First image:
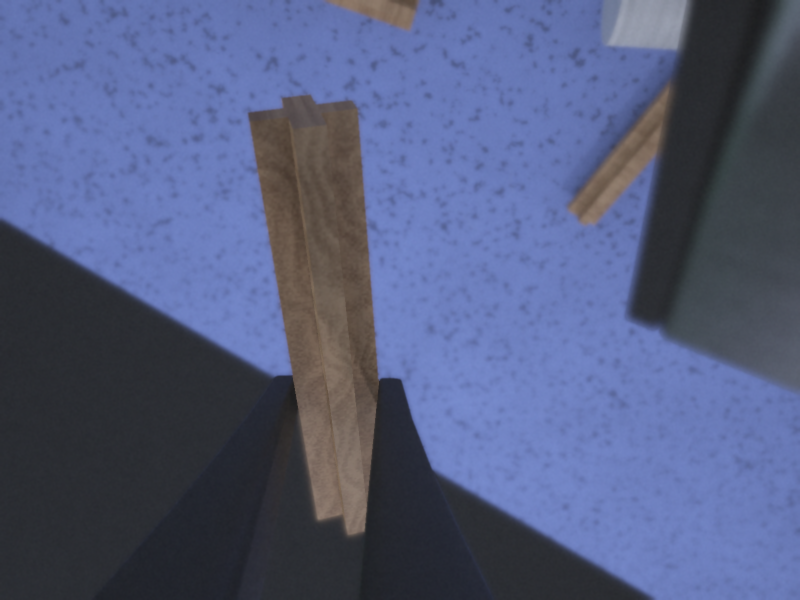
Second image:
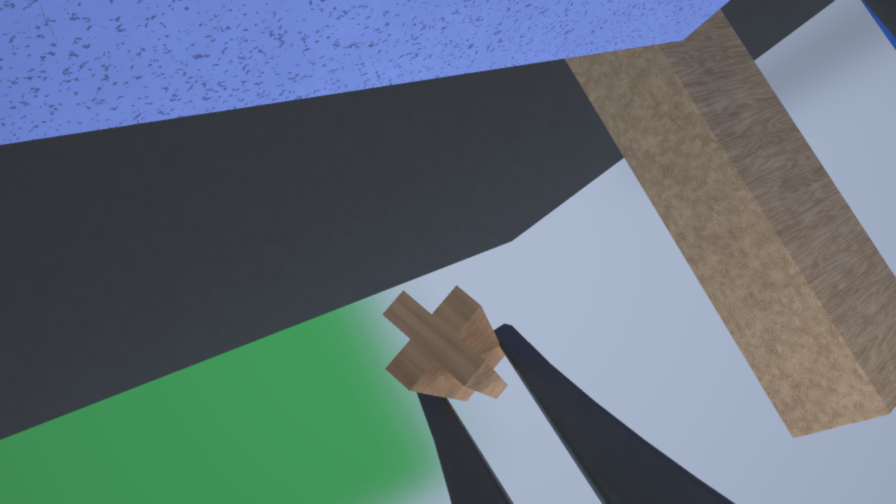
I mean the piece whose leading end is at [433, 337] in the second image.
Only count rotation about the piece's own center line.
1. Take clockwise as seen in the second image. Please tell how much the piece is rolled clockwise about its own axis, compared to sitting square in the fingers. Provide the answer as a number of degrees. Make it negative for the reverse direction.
-16
